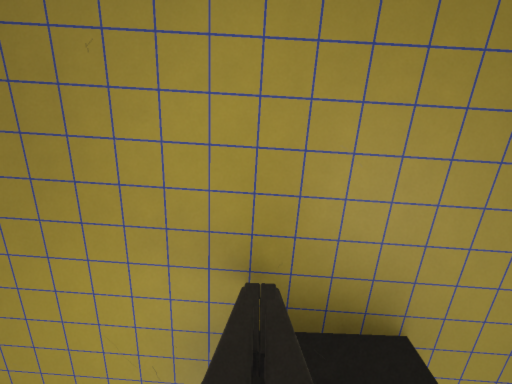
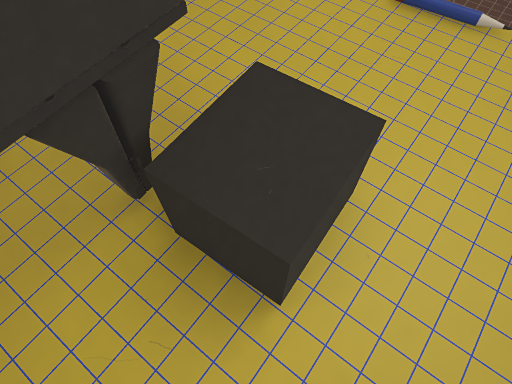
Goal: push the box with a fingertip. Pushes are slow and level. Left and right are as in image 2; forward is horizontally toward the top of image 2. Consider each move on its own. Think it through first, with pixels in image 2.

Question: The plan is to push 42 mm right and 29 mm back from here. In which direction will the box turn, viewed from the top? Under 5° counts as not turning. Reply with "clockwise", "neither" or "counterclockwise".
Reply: Center of mass: [268, 183]
Path: [140, 187] to [209, 233]
Looking along the push, its line passes 33 mm right of the center of mass.
Pushing on the right turns it counterclockwise.
Answer: counterclockwise

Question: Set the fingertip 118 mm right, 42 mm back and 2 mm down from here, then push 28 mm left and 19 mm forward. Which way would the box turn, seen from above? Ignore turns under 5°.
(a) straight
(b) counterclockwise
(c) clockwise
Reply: Center of mass: [268, 183]
Path: [353, 257] to [297, 223]
The line of the push goes through the center of mass.
That leaves almost no lever to turn it.
Answer: a

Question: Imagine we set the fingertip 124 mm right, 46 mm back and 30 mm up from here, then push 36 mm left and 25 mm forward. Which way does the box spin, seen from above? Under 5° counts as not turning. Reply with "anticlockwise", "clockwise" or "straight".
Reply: Center of mass: [268, 183]
Path: [386, 241] to [299, 191]
The line of the push goes through the center of mass.
That leaves almost no lever to turn it.
Answer: straight
